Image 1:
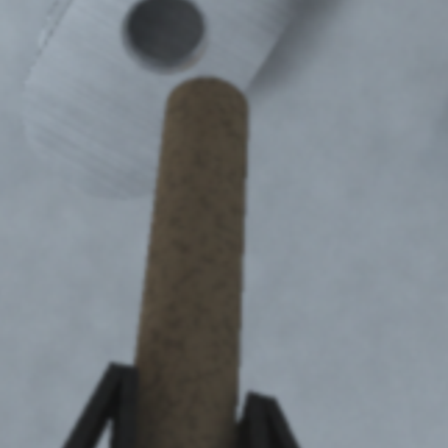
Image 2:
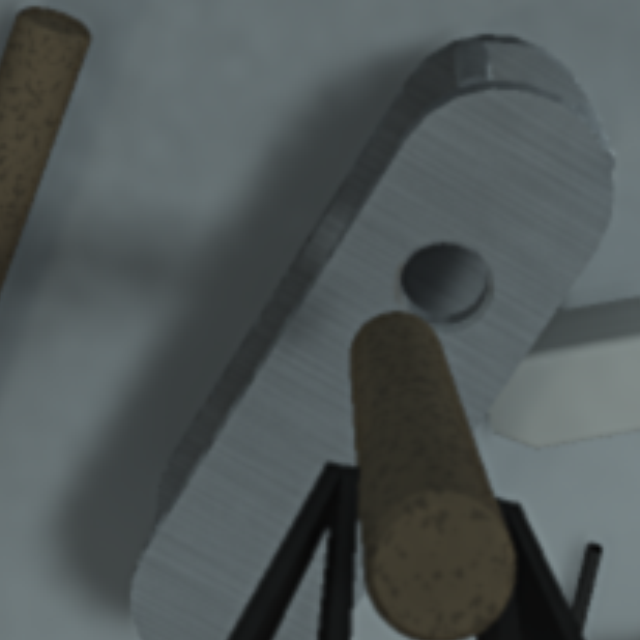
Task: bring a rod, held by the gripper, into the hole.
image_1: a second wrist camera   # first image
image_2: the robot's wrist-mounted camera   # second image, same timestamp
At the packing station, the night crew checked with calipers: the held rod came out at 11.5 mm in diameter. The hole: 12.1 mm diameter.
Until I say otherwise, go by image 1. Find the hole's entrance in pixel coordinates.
(165, 33)

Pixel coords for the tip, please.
(207, 106)

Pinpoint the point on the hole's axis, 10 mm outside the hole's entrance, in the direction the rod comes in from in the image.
(164, 56)

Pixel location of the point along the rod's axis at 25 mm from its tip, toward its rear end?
(197, 232)

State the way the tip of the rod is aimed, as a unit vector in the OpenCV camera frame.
[0.09, -0.50, 0.86]

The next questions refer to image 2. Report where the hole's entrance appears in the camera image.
(443, 286)

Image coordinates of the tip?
(395, 357)

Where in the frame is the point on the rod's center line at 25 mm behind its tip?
(406, 407)

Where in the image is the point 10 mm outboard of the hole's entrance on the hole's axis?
(445, 318)

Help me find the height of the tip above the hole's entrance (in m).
0.0247

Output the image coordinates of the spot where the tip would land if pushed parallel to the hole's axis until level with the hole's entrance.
(397, 274)

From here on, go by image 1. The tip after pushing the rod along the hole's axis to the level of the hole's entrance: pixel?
(206, 44)

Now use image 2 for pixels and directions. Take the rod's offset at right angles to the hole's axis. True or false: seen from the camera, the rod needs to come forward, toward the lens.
False

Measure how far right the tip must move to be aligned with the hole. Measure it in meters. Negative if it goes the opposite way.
0.0063

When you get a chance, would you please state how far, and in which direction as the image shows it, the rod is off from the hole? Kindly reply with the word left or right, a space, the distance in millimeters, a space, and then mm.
left 6.3 mm

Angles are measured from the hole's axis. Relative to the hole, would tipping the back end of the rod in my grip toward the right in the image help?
No

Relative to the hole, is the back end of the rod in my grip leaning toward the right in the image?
Yes

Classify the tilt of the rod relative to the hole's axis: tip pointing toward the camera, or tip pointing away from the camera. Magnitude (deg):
15° away

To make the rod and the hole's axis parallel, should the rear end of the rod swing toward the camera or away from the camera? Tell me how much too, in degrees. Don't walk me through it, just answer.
15° away

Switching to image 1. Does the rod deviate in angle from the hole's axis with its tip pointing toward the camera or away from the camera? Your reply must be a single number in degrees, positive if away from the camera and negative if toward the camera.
-15

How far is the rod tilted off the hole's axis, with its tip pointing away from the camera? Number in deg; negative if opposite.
-15
